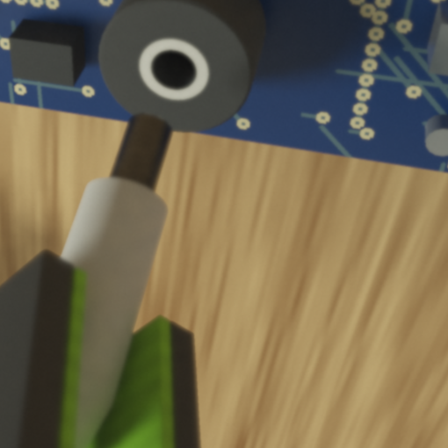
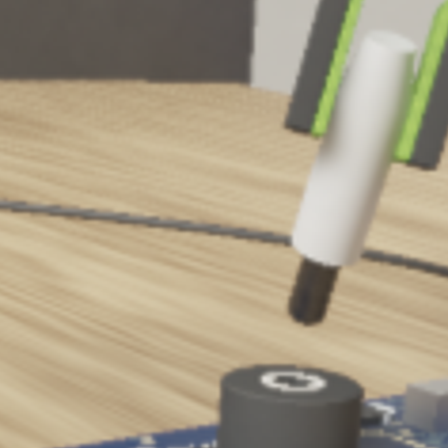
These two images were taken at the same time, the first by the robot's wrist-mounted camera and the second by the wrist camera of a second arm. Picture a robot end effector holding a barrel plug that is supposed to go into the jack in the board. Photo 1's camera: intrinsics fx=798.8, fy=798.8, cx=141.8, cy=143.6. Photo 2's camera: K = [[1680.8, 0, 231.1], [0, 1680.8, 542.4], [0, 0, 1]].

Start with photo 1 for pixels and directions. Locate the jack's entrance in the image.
[173, 70]
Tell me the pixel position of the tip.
[152, 122]
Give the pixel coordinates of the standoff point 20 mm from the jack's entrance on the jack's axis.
[132, 167]
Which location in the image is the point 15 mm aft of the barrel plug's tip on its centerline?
[116, 232]
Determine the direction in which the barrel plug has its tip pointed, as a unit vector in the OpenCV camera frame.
[0.27, -0.81, 0.51]
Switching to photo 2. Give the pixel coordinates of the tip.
[303, 318]
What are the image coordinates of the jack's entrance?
[292, 381]
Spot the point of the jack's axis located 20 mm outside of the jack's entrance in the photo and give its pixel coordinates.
[304, 237]
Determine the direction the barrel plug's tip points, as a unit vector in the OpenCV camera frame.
[-0.25, 0.78, 0.57]
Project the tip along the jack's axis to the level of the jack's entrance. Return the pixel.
[298, 384]
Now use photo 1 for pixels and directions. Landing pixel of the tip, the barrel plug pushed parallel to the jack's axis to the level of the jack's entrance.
[169, 80]
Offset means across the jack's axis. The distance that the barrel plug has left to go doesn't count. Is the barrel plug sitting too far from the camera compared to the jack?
Yes
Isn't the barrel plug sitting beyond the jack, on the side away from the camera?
Yes
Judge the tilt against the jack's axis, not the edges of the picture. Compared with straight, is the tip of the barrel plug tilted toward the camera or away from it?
The tip is tilted 19° toward the camera.
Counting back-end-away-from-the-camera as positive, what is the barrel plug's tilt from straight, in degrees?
19 degrees
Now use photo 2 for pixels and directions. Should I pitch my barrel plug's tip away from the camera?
No.
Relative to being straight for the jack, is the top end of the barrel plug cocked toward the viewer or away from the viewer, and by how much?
Toward the viewer, 16°
